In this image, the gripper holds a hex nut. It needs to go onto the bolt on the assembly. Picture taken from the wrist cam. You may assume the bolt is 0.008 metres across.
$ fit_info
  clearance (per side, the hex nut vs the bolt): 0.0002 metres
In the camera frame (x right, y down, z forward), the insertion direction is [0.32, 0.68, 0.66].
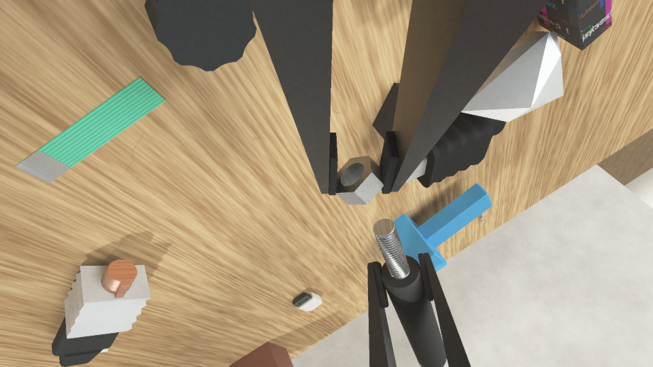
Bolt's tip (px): (383, 227)
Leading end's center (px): (365, 187)
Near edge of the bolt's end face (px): (386, 235)
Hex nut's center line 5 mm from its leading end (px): (355, 177)
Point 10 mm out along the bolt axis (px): (376, 208)
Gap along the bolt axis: 22.7 mm
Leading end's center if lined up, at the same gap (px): (366, 182)
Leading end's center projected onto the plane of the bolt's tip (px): (382, 232)

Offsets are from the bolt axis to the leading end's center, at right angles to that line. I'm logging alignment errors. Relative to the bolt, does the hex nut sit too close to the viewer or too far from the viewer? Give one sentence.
It sits too close to the viewer.

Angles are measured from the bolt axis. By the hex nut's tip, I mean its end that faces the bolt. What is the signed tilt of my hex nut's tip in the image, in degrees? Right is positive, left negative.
19.1°

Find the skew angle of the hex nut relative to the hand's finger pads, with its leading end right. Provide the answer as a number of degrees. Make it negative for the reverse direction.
+37.7

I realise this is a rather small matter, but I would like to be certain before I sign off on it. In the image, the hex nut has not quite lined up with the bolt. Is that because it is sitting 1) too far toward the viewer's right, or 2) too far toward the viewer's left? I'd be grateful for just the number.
2
